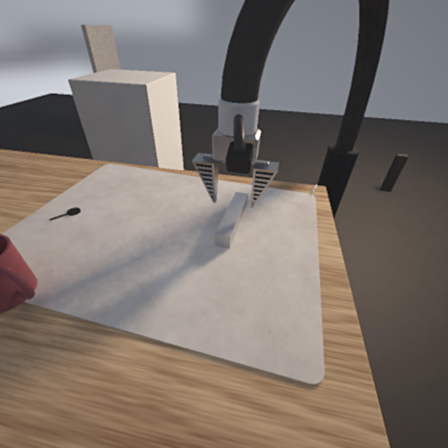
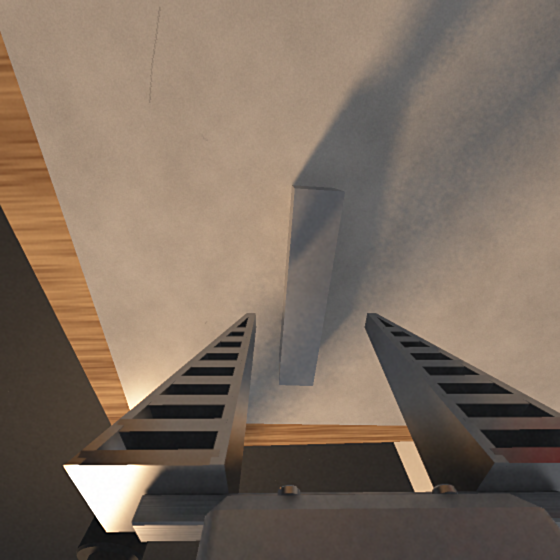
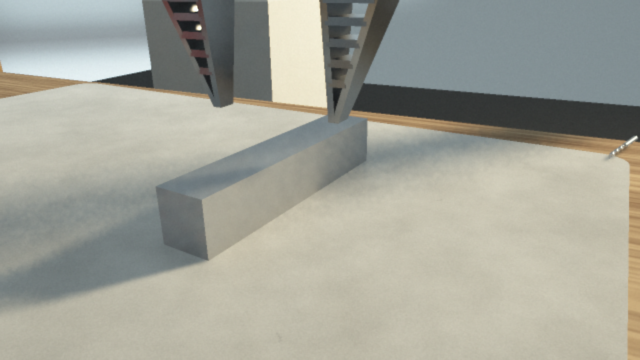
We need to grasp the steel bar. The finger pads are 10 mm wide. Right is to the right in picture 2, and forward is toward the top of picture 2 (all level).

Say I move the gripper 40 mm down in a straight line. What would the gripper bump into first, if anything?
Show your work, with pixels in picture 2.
Path of the gripper's tip: (311, 320) to (304, 288)
Height above the table: 46 mm to 6 mm
Nothing is in the way.
Answer: Nothing
